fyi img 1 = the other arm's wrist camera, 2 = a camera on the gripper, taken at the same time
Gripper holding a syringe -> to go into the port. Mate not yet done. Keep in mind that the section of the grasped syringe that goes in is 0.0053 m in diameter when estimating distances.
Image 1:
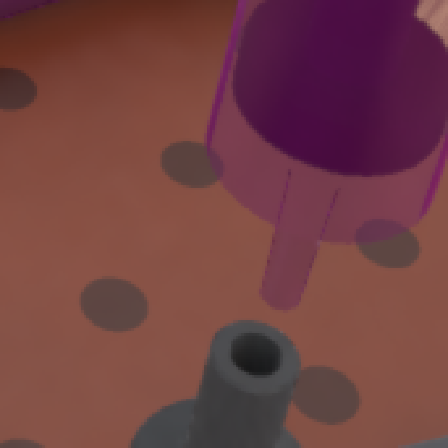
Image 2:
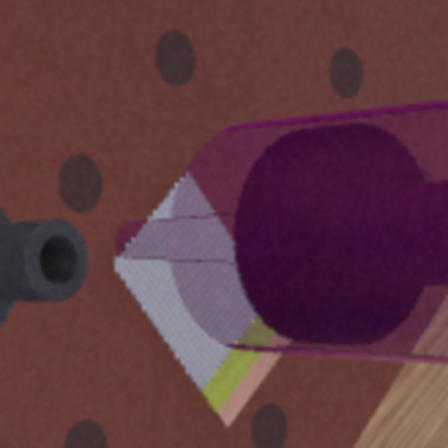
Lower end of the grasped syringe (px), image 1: [280, 295]
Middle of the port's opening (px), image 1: [255, 354]
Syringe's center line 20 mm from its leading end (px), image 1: [321, 156]
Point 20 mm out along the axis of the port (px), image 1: [291, 228]
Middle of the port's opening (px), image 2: [58, 260]
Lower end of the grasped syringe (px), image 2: [128, 240]
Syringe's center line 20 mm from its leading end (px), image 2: [256, 237]
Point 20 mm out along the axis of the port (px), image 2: [175, 254]
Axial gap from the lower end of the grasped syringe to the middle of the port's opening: 12 mm
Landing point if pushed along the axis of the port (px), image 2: [61, 244]
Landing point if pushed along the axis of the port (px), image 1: [259, 368]

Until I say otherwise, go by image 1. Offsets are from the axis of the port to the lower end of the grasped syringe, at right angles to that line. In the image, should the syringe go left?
Yes

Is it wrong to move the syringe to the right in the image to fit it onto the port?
Yes

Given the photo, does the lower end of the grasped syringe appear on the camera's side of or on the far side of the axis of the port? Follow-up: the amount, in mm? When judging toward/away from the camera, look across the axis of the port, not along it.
2 mm to the camera's side

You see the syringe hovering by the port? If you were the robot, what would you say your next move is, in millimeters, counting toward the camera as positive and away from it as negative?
-2 mm

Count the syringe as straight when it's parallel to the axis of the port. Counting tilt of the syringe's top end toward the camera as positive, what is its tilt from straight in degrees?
-2.6°

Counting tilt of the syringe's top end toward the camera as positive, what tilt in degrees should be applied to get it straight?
2.6°
